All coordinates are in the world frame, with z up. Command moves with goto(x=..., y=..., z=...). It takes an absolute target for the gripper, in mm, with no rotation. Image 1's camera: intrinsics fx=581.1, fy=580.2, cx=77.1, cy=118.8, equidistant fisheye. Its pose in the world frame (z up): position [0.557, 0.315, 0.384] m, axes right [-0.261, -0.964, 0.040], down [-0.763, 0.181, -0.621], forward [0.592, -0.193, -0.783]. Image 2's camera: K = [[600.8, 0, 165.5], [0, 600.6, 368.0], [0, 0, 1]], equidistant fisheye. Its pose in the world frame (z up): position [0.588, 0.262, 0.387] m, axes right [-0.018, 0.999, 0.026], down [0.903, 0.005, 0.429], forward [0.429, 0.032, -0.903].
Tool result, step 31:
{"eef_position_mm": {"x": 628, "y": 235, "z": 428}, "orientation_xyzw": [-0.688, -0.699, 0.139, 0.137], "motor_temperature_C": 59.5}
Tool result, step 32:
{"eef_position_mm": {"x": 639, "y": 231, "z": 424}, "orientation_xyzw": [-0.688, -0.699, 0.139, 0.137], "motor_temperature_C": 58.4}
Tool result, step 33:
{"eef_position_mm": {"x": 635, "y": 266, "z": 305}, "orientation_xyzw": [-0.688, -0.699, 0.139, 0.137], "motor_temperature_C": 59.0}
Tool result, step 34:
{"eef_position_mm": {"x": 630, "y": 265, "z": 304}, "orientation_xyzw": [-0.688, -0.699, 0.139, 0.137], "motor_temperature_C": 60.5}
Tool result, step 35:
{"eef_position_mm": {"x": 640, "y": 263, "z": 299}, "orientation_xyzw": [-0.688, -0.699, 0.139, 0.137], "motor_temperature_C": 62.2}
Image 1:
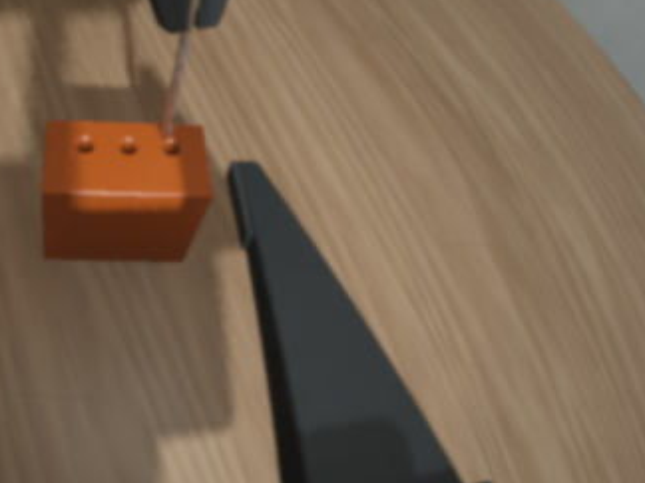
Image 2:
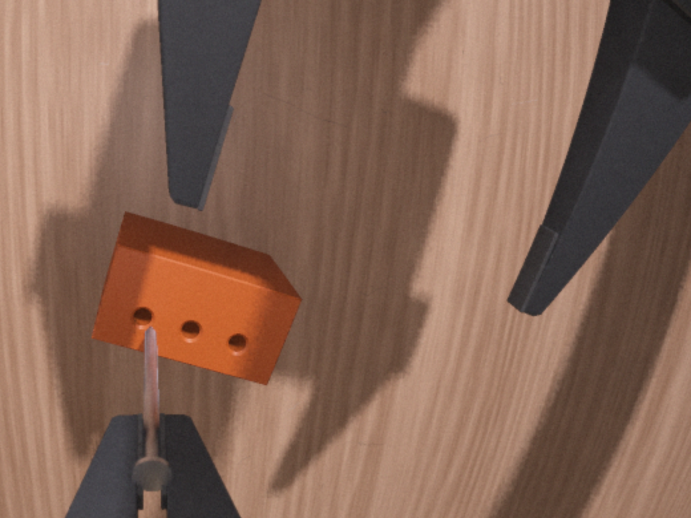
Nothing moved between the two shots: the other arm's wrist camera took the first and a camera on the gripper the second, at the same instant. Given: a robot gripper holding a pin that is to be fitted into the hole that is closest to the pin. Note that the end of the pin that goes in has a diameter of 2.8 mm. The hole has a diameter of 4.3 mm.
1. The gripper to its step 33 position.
goto(x=635, y=266, z=305)
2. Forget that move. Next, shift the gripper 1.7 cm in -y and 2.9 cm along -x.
goto(x=611, y=246, z=299)
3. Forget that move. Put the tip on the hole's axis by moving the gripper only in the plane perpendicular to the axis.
goto(x=638, y=261, z=299)
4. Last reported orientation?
[-0.688, -0.699, 0.139, 0.137]
